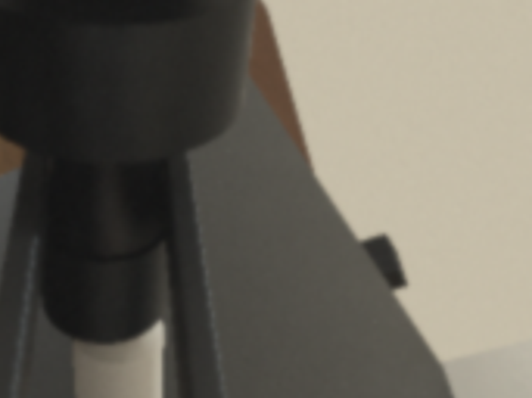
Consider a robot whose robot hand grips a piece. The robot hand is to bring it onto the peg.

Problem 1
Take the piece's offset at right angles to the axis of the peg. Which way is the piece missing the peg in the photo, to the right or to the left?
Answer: It's missing it to the left.
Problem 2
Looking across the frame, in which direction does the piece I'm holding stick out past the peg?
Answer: To the left.
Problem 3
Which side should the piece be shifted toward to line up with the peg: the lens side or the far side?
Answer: the far side
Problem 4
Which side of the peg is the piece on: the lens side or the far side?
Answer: the lens side
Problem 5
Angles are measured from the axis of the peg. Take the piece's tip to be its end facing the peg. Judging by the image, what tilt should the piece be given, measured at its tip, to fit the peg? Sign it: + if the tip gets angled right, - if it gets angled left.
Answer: 2°
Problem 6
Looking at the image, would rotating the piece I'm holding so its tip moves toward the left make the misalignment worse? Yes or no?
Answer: Yes
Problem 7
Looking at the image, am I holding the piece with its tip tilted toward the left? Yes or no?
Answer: Yes
